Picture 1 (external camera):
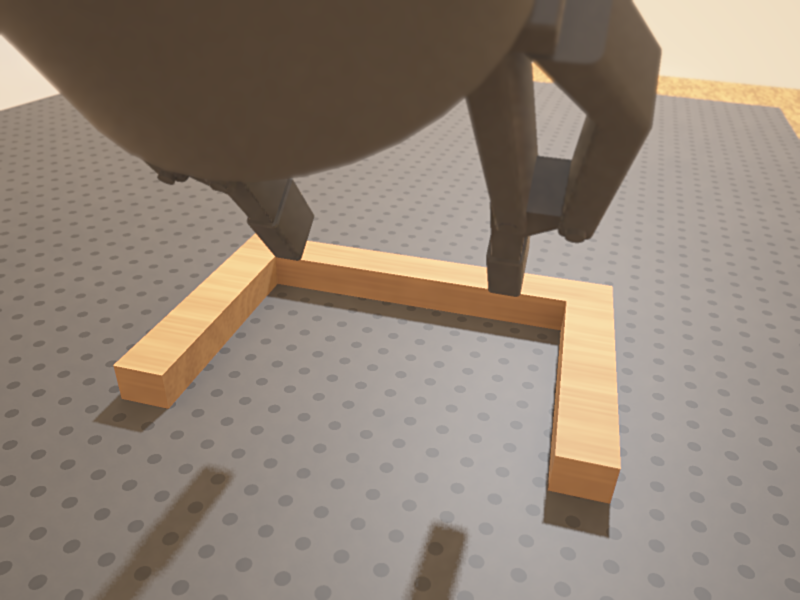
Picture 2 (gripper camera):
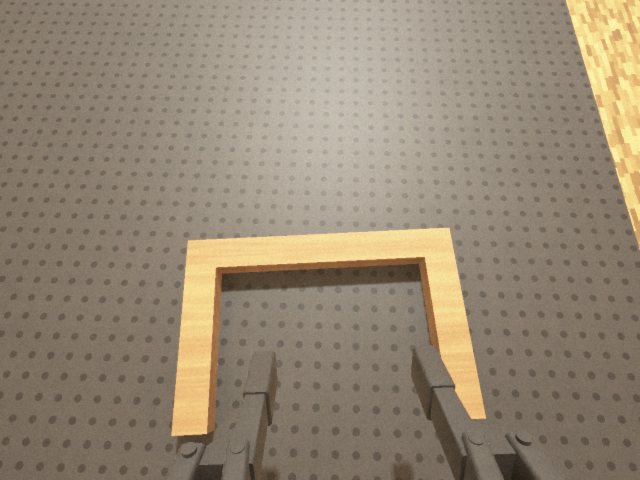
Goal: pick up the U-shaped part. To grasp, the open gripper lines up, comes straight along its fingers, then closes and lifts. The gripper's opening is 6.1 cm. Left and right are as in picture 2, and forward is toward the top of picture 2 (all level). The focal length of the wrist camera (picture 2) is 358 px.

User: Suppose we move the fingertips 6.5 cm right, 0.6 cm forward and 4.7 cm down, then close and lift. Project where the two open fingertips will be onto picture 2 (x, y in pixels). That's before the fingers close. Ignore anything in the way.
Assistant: (399, 356) and (504, 353)

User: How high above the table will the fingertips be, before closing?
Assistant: 1.2 cm

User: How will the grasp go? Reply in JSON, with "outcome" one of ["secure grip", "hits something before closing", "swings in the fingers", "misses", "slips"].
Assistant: {"outcome": "secure grip"}

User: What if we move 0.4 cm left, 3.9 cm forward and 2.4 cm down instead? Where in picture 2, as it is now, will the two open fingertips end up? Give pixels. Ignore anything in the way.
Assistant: (277, 292) and (387, 288)

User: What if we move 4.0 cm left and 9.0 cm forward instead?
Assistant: (210, 189) and (323, 186)

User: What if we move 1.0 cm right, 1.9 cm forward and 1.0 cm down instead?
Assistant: (301, 326) and (424, 322)

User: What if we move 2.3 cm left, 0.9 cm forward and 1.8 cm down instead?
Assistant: (236, 348) and (356, 344)
